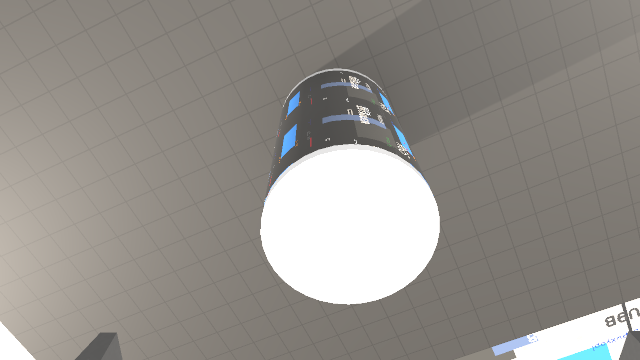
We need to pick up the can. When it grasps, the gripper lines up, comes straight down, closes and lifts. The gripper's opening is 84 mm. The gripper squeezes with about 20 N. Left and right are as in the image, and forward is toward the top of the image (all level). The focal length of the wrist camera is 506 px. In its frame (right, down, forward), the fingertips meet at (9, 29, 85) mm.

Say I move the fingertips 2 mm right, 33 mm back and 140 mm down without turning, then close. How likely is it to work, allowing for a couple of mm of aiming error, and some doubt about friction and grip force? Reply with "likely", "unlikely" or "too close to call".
likely

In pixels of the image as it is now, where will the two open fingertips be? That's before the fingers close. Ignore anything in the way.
(246, 177) and (435, 177)

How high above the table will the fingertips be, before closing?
78 mm
